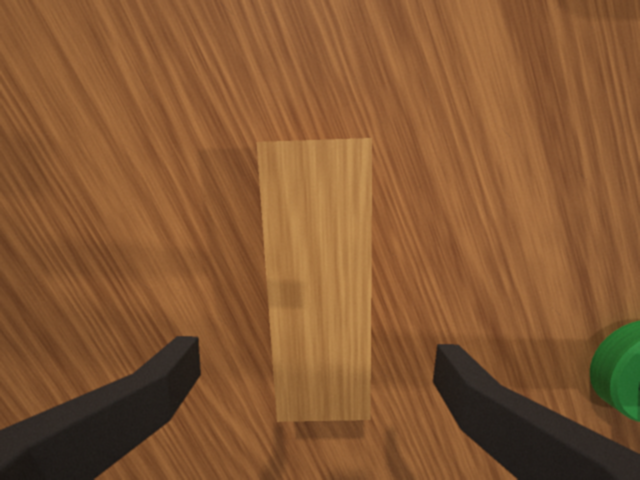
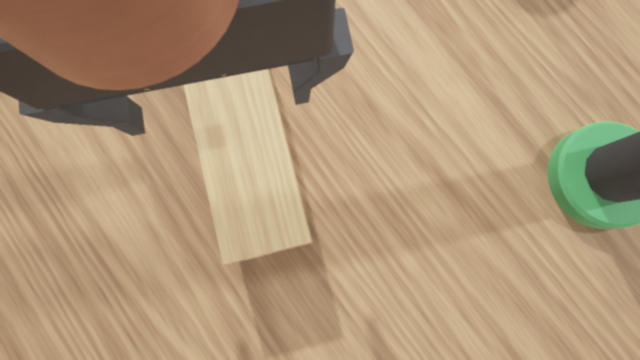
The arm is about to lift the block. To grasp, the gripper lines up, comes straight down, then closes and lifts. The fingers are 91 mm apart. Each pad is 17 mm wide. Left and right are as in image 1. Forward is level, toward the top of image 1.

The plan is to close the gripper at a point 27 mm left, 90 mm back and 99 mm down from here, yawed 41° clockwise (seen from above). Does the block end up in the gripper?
No.
